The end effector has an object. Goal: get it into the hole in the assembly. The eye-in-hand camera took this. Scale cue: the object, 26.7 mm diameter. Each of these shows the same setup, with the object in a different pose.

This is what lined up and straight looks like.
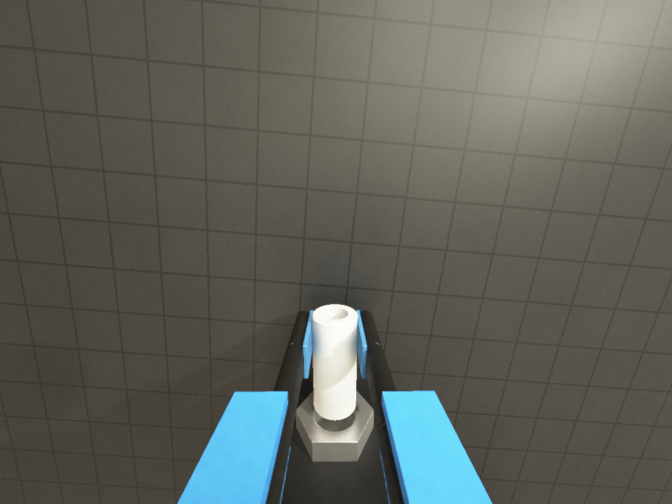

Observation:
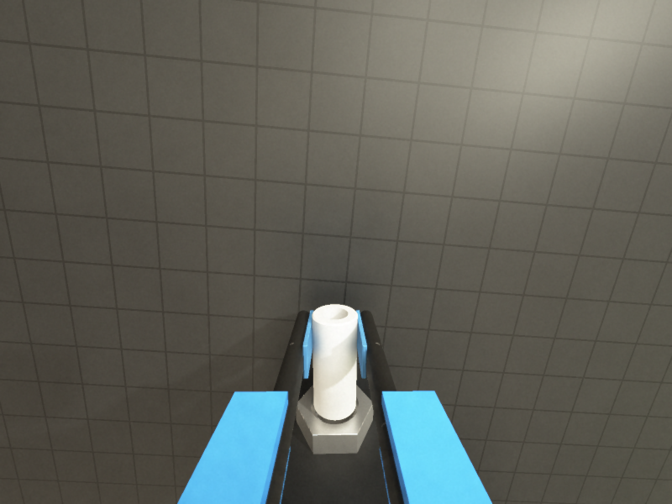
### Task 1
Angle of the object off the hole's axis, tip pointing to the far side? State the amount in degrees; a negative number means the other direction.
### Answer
0
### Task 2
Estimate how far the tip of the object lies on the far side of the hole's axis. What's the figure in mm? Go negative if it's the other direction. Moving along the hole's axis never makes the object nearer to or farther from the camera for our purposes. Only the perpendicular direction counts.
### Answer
-2
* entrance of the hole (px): [334, 403]

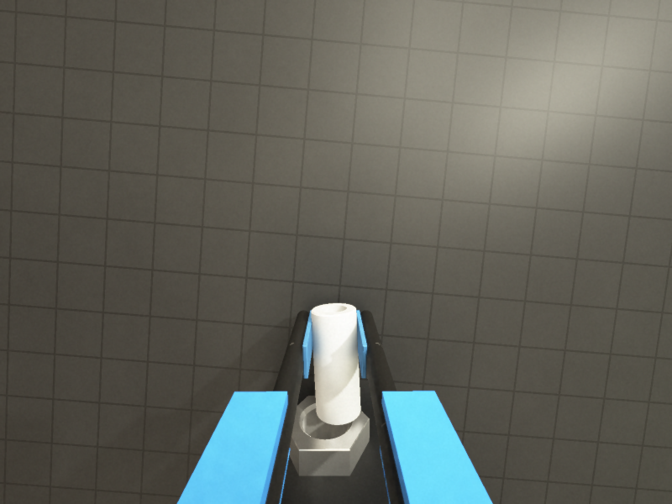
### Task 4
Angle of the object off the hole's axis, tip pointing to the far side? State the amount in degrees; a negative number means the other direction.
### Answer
0
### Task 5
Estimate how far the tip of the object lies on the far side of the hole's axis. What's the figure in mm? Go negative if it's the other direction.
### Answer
6
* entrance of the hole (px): [326, 418]

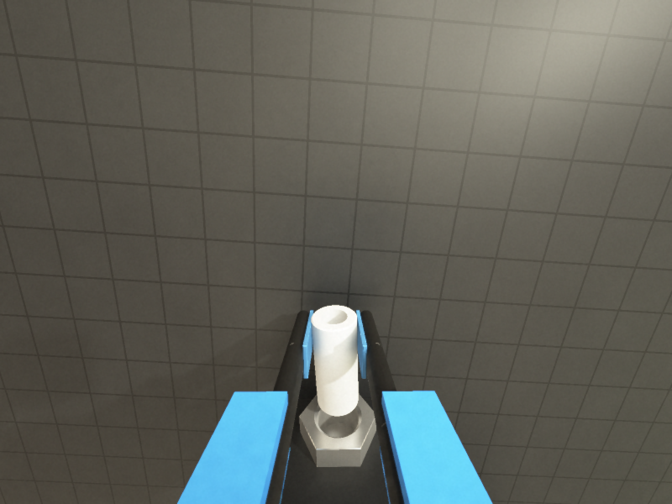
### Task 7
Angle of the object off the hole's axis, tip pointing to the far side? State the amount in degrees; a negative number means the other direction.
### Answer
3
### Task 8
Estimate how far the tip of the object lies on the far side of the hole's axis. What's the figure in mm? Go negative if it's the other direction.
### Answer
4
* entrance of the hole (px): [337, 414]

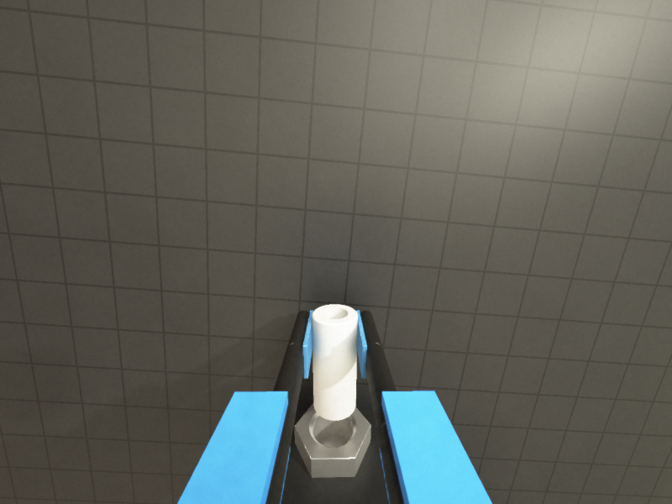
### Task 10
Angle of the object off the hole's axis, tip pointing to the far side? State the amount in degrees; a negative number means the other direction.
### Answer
0
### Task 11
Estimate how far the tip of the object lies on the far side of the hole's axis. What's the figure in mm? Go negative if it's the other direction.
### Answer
-2
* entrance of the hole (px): [332, 425]

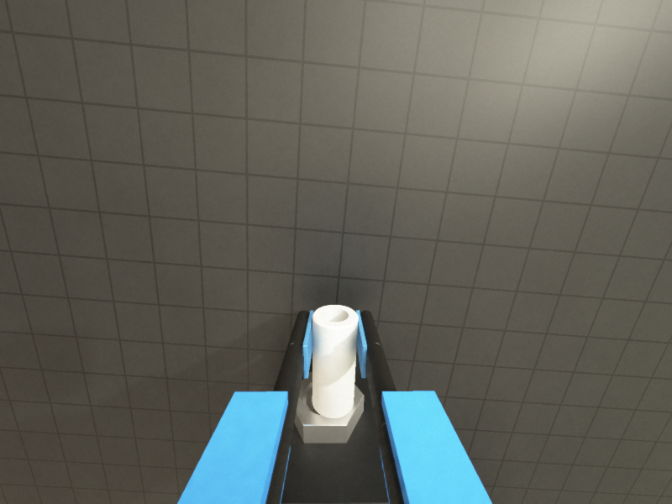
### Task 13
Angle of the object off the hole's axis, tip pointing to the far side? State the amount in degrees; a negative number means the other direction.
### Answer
0
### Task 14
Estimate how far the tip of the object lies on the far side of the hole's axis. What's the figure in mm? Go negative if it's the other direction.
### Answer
-5
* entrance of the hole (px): [326, 394]

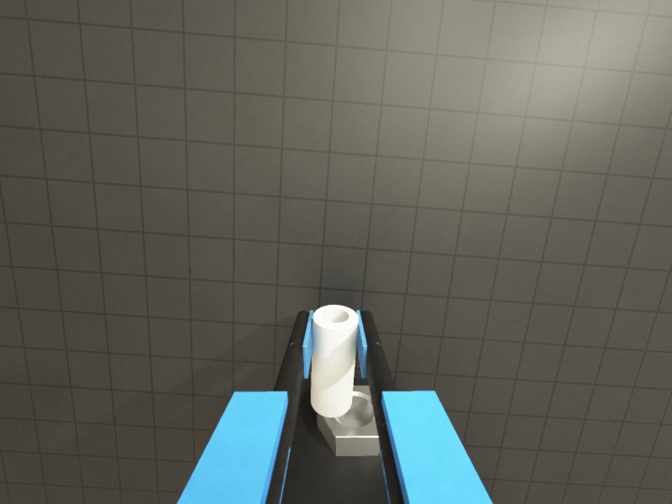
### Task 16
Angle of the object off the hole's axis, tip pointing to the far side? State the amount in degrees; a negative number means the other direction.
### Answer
6
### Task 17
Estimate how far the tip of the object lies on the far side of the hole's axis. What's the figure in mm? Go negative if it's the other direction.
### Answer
-5
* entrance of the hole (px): [354, 407]

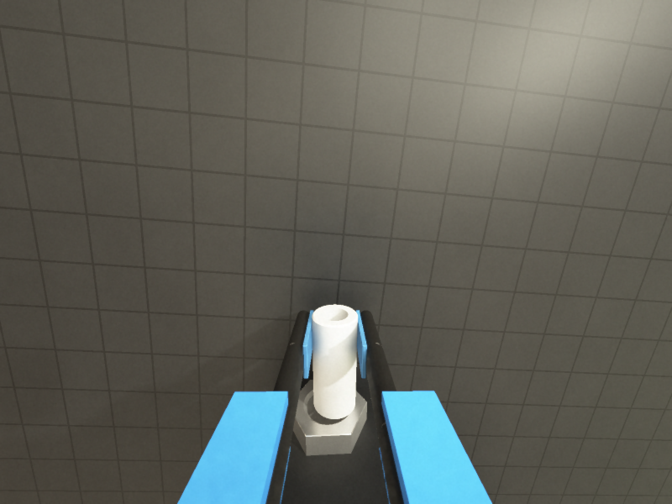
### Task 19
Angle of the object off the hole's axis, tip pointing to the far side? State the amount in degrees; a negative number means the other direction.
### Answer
1
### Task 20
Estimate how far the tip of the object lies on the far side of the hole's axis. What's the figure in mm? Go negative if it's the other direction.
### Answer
1
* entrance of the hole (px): [327, 403]
